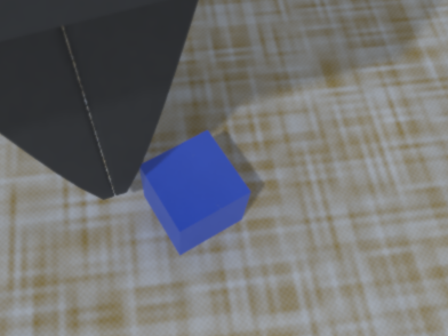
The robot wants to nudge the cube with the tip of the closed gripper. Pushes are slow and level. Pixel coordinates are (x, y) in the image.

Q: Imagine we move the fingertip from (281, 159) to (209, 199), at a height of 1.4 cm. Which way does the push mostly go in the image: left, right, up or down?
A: left

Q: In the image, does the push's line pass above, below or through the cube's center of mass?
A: Below it

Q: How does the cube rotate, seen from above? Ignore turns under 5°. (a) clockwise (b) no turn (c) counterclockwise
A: a
